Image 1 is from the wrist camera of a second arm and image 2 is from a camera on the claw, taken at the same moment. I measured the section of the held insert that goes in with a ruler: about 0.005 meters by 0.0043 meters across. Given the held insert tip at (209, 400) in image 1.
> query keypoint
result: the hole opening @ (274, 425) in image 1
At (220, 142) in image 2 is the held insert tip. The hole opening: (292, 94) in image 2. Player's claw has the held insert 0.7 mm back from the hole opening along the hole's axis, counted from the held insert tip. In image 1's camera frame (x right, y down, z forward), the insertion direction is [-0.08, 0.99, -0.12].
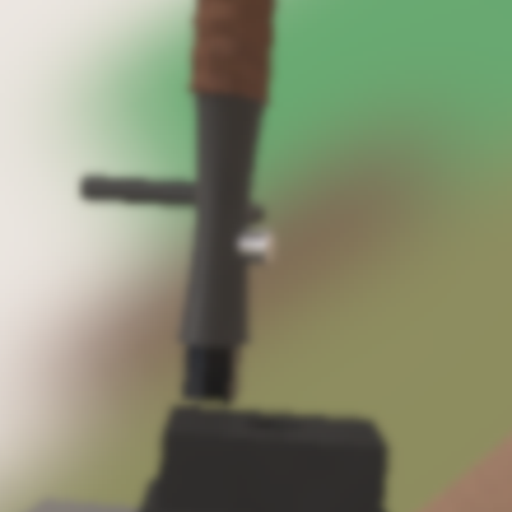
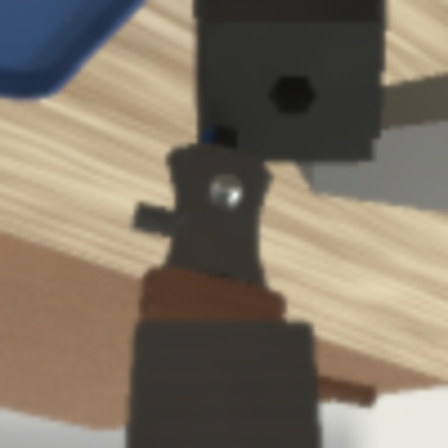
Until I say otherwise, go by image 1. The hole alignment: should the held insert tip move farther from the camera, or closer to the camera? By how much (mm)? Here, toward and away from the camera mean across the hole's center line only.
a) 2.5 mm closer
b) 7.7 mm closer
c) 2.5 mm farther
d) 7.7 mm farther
b
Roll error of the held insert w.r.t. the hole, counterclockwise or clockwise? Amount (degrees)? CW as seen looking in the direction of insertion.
Clockwise, 16 degrees
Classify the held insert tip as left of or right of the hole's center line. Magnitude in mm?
Left, 5.5 mm
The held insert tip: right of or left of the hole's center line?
Left
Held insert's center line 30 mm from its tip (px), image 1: (233, 53)
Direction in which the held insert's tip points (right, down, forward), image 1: [-0.07, 0.99, -0.14]
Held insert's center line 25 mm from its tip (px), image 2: (214, 288)
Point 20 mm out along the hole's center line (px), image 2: (301, 203)
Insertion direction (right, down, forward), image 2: [0.00, -0.59, 0.81]
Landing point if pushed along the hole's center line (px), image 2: (220, 138)
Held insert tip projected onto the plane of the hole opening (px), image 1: (209, 408)
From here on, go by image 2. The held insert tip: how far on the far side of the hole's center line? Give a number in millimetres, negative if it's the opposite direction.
5.2
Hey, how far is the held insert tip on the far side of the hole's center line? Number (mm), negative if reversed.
5.2
